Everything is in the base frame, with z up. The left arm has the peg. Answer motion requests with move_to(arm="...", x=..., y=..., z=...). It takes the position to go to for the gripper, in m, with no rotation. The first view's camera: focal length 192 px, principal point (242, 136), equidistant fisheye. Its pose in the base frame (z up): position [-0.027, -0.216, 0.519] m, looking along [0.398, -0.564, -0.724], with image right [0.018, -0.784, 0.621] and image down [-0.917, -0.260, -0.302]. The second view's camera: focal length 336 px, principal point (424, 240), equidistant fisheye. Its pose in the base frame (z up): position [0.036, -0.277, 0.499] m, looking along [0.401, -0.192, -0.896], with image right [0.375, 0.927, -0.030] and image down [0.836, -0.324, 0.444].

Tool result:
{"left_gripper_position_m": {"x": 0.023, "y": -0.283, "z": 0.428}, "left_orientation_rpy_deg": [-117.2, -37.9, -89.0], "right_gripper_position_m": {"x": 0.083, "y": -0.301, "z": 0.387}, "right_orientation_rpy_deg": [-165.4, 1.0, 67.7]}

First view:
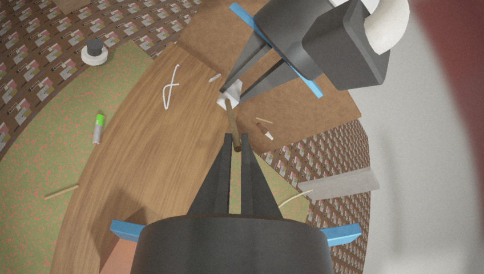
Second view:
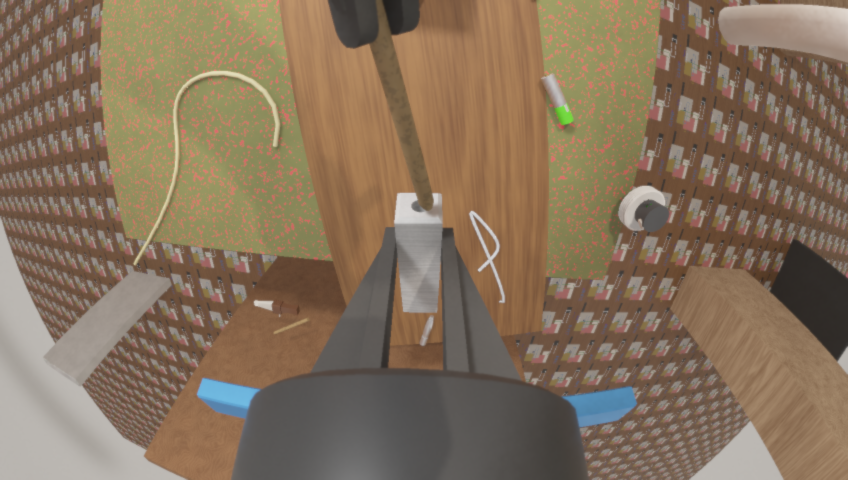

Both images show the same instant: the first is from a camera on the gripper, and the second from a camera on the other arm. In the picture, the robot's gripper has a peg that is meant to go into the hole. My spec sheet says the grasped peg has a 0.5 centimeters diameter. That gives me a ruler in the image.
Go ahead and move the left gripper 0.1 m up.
move_to(arm="left", x=0.023, y=-0.283, z=0.528)
